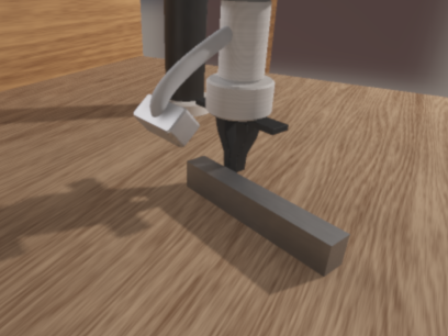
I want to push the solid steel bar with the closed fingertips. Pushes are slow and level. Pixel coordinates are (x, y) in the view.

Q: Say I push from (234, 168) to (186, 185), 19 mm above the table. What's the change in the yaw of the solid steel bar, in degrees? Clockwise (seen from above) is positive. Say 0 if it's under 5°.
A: -28

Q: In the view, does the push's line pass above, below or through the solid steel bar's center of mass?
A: Above it

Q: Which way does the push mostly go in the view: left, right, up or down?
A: left
